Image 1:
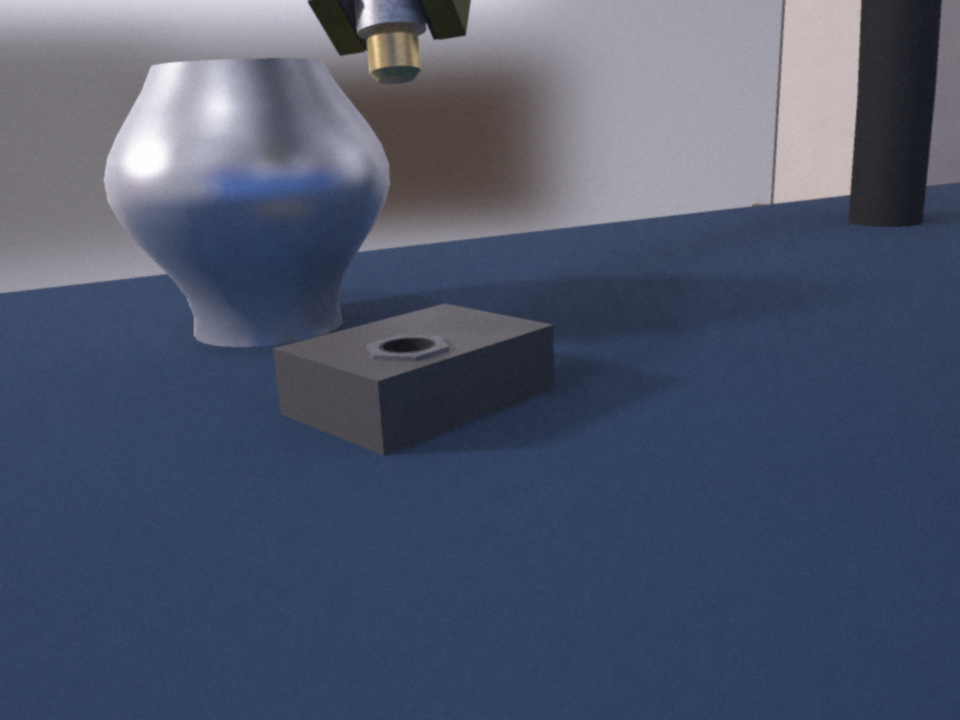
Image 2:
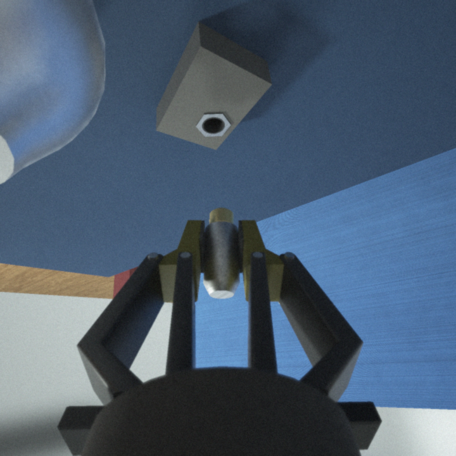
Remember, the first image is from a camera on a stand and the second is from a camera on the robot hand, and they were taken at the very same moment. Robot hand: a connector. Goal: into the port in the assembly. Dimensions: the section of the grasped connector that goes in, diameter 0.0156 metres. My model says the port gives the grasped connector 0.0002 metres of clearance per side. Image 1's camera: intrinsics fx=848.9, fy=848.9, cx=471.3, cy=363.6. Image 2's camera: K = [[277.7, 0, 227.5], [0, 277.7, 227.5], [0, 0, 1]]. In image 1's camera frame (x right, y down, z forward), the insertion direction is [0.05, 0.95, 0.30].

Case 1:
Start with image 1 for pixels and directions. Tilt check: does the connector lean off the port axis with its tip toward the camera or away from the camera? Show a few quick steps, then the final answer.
If it were straight, the connector would be seen about 91° from end-on
It's seen about 102° from end-on
Its rear end leans 102 - 91 = 11° away from the camera, so its tip points toward the camera
=> toward

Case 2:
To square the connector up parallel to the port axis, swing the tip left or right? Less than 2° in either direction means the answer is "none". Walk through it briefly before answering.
Tip at (396, 80)
20 mm back along its center line: (390, 10)
If it were straight, that would be at (391, 8)
The difference has a component of 1.6 px left
At about 3.39 px/mm, that's 1.6 / 3.39 = 0.5 mm
Its rear end leans asin(0.5 / 20) = 1° that way, so its tip points right
=> none

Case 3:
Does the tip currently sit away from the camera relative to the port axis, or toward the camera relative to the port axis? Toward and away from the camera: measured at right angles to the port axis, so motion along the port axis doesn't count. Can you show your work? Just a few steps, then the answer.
Image 1: tip at (396, 80), port at (407, 345)
Image 2: tip at (221, 212), port at (213, 125)
Let g be the gap along the axis, d the offset away from image 1's camera, and s the offset to the right in image 1
s ≈ 2.3 mm
In image 1 it looks 79.6 mm out along the axis: 0.96 g + 0.27 d = 79.6
In image 2 it looks 53.2 mm out along the axis: 0.73 g - 0.65 d - 0.2 s = 53.2
Solving: g = 80.7 mm, d = 8.0 mm
=> away
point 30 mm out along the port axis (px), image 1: (400, 251)
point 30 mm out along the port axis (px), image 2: (216, 156)
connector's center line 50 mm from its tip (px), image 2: (221, 285)
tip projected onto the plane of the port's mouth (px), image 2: (212, 118)
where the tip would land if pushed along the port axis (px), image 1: (413, 338)
